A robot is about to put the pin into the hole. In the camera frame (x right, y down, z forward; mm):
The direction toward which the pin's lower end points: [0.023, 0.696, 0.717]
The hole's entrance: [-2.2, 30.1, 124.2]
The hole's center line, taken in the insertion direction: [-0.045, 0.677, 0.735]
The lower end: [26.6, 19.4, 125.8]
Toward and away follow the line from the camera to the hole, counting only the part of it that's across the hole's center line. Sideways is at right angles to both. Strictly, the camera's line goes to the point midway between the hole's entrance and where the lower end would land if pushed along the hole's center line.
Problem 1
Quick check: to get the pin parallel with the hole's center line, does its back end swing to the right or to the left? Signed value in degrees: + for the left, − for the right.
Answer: -4
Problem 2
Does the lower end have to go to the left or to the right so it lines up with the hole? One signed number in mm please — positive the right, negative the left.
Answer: -25
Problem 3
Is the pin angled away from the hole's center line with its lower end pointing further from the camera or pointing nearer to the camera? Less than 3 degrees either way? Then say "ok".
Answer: ok
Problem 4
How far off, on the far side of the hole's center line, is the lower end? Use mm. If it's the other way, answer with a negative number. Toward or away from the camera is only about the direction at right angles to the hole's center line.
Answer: 16
